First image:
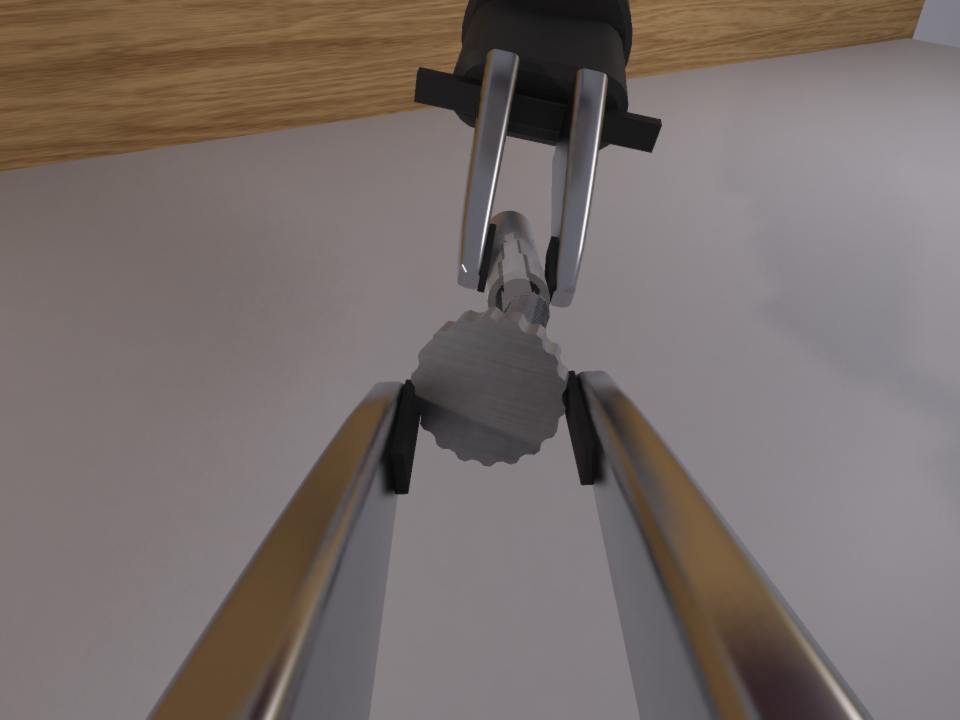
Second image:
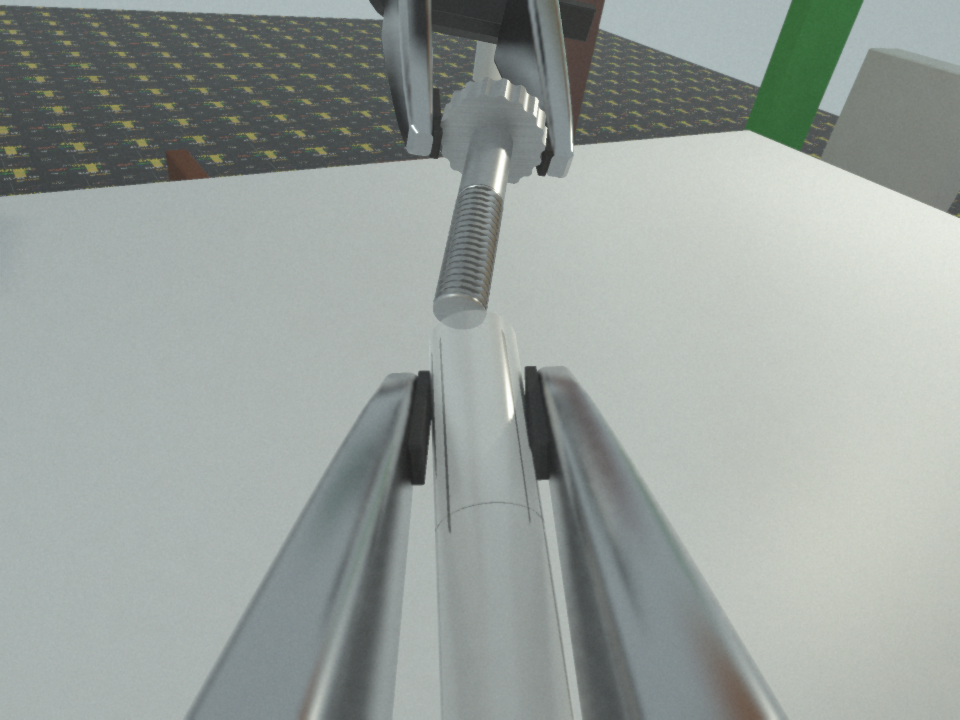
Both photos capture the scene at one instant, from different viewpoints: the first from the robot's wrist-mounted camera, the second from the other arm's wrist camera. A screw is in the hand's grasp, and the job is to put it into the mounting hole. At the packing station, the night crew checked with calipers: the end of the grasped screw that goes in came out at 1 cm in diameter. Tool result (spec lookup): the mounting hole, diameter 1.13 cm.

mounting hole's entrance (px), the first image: (518, 300)
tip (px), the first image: (528, 312)
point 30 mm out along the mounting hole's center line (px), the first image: (526, 352)
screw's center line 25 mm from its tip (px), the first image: (514, 340)
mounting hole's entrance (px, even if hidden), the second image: (472, 342)
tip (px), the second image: (458, 313)
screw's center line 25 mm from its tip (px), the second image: (476, 219)
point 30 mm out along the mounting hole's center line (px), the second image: (462, 237)
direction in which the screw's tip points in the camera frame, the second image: [-0.12, 0.80, -0.59]
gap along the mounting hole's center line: 0.7 cm
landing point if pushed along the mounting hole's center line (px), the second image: (461, 342)
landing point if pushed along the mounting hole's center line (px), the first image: (526, 301)
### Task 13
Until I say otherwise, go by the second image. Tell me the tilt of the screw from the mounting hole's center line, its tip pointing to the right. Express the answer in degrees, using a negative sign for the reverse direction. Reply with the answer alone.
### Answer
-12
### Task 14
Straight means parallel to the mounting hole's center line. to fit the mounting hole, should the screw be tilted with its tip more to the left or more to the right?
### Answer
right
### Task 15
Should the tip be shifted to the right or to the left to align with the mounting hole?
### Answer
right
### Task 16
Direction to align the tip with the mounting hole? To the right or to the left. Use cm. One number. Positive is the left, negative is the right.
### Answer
-0.2
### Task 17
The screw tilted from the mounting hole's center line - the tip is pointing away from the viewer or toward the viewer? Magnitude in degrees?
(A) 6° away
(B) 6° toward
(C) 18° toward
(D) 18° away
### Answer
A
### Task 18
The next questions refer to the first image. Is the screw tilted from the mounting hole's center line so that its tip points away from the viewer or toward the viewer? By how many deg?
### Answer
10° away
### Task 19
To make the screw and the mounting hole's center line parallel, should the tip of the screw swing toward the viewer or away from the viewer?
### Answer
toward
